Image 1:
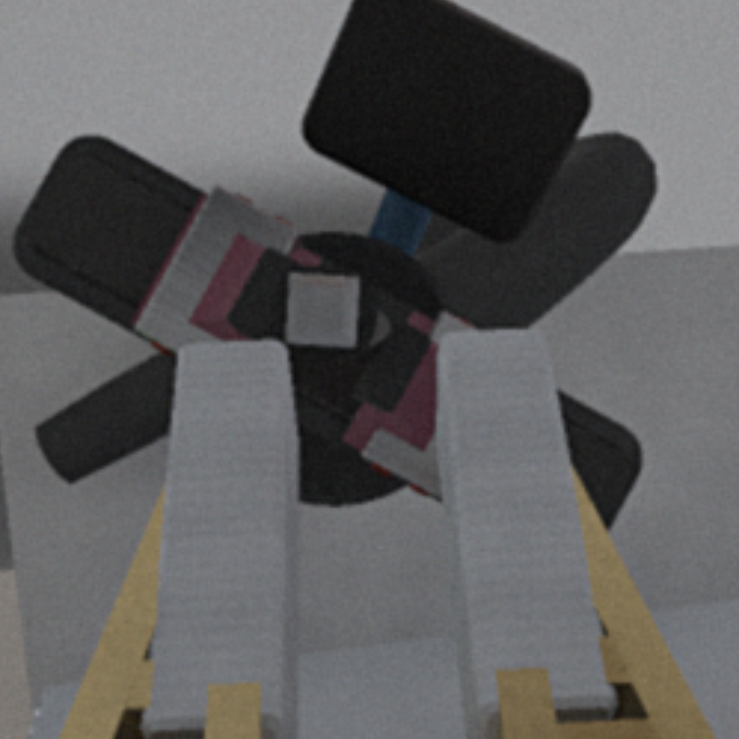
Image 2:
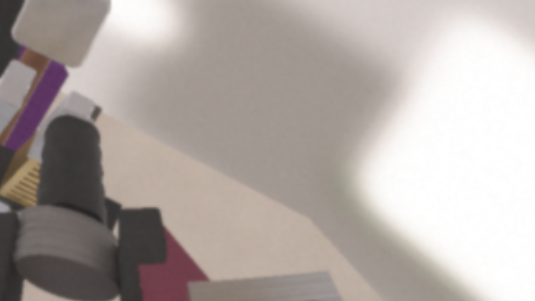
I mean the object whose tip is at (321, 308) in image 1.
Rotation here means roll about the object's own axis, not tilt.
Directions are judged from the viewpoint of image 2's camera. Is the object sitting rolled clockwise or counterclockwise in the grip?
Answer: Clockwise
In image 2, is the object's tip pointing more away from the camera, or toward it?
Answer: Away
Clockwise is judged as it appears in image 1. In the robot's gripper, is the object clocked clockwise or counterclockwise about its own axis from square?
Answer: Counterclockwise
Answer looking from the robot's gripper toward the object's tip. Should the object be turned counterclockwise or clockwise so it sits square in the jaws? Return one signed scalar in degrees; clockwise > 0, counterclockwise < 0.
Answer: -25
